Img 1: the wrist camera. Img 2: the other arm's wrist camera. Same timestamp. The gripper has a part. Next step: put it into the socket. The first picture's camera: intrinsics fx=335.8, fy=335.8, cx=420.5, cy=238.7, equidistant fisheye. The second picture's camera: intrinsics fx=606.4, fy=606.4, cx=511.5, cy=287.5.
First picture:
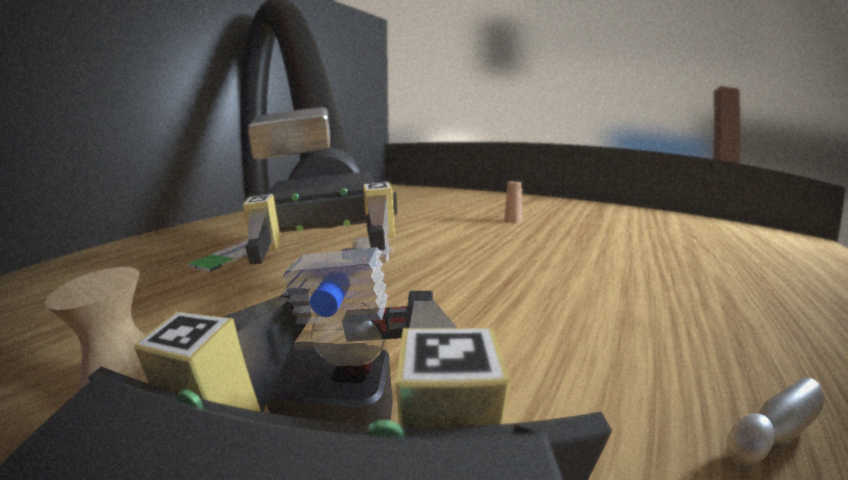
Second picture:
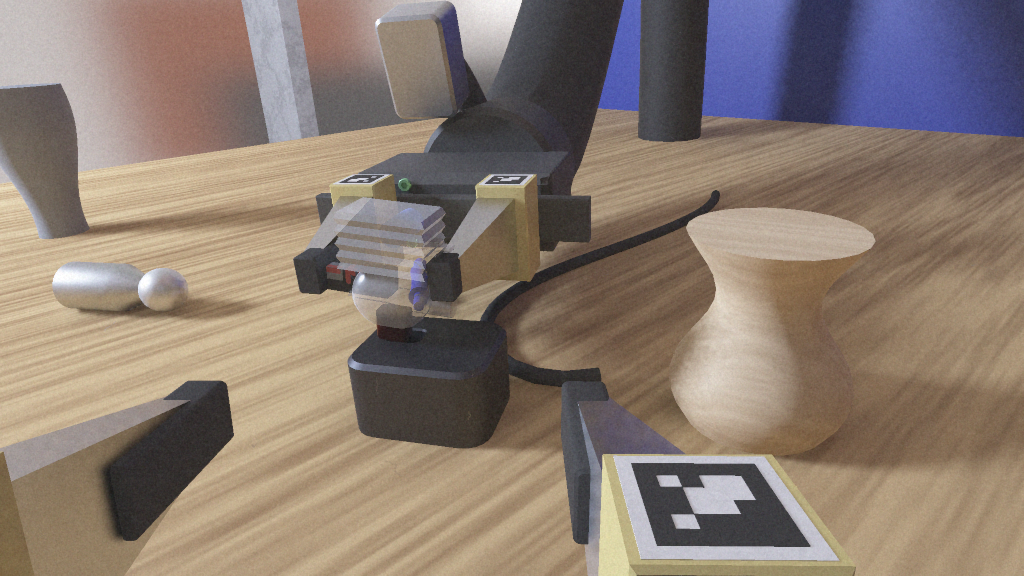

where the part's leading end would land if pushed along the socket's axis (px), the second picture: [395, 337]
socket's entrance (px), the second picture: [406, 334]
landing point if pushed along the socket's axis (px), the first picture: [357, 371]
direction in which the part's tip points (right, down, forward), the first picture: [0.11, 0.96, 0.26]
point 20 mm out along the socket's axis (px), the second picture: [398, 274]
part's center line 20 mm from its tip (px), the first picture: [345, 319]
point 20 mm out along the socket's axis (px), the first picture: [341, 323]
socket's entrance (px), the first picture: [348, 374]
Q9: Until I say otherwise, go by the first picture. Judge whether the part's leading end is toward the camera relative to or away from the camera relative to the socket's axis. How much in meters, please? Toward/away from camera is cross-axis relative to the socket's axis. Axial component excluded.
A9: away, 0.001 m
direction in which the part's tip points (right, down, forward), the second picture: [-0.05, 0.91, 0.41]
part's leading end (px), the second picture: [395, 335]
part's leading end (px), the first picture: [357, 369]
